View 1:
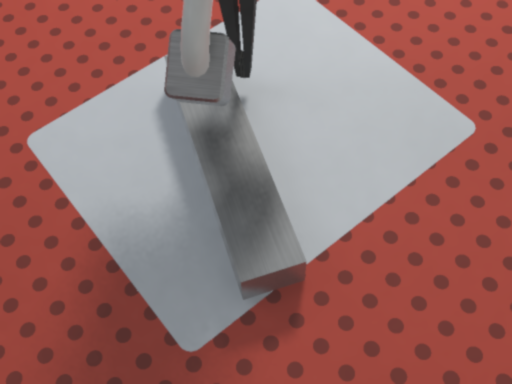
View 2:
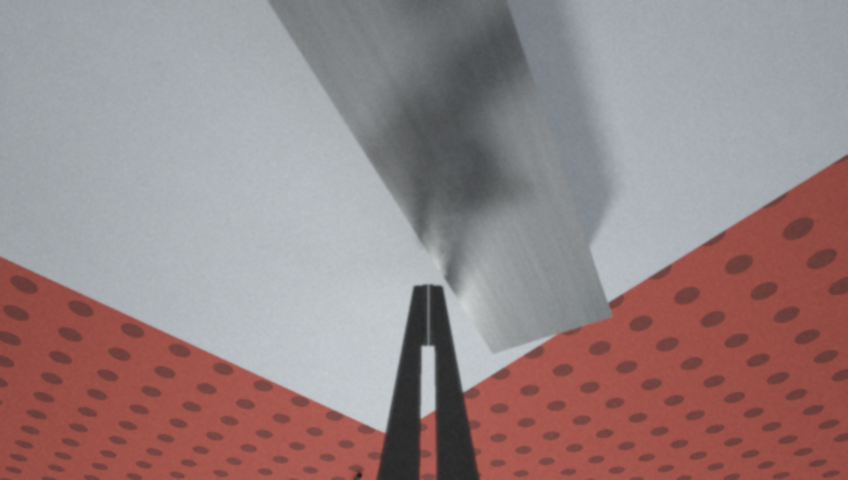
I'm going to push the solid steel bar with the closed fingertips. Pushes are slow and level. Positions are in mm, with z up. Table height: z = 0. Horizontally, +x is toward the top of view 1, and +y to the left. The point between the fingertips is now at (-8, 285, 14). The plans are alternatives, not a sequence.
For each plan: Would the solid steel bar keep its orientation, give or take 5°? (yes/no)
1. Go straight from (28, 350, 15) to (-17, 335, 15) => yes
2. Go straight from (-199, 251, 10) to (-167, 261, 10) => yes
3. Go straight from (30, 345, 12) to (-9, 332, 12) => yes
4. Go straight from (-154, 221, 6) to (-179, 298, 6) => no
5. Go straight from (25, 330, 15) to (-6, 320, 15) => yes
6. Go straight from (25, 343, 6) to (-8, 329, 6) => yes
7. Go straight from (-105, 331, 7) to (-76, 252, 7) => no
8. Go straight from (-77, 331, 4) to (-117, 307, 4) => yes
